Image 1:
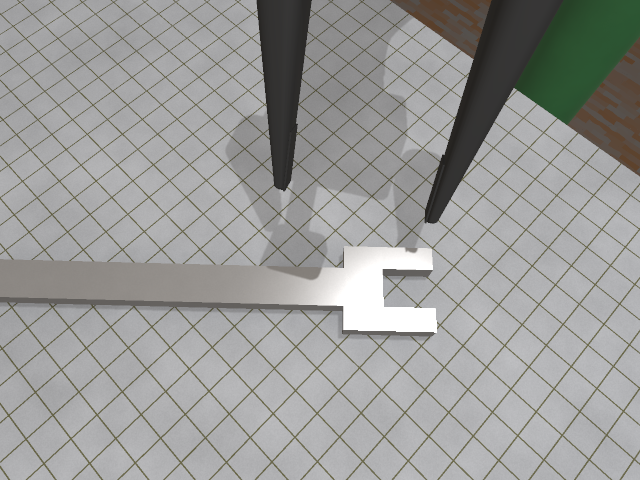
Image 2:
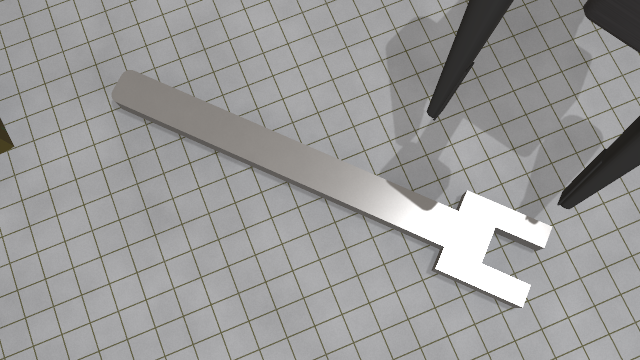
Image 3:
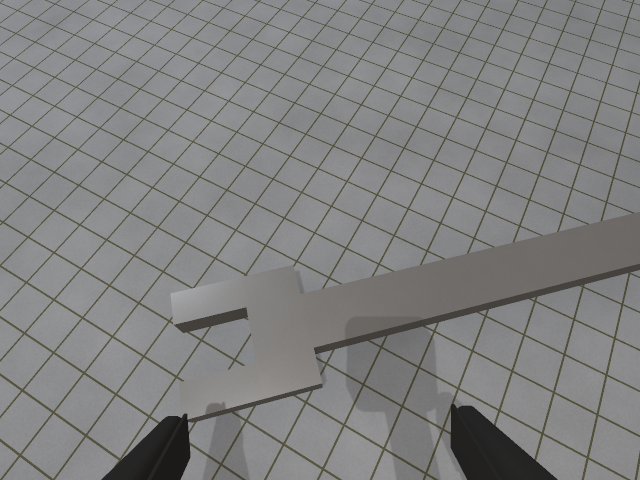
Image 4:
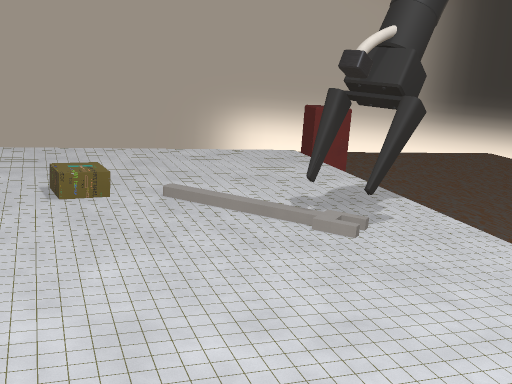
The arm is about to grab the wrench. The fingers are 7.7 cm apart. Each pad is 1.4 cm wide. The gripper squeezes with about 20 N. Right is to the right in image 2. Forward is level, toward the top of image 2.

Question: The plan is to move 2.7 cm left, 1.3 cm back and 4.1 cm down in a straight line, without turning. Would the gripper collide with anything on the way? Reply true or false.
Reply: true
